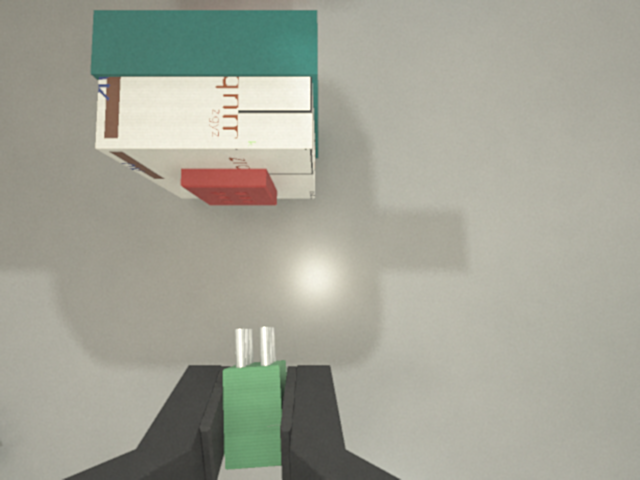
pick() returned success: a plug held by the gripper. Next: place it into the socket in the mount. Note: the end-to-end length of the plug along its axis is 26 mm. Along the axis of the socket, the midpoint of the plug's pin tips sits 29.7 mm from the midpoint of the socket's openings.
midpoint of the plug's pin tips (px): (255, 328)
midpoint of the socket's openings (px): (234, 197)
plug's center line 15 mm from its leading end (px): (258, 399)
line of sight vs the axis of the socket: 79 degrees
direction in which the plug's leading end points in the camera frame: [-0.07, -0.98, 0.21]
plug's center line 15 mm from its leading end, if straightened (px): (254, 398)
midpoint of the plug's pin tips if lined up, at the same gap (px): (231, 326)
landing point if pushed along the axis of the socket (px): (257, 195)

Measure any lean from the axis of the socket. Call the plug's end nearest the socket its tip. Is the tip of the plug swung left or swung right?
It's swung left.

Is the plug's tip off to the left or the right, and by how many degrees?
The left, 3°

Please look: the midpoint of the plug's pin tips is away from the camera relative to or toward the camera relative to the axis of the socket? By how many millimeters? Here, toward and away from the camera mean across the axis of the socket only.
3.6 mm toward

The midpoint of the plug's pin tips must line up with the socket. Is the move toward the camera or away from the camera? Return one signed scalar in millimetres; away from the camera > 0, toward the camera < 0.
3.6

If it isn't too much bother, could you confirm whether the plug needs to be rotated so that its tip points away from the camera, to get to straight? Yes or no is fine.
No

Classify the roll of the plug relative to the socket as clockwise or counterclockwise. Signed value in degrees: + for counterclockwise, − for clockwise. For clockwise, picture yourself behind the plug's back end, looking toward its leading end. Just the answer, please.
0
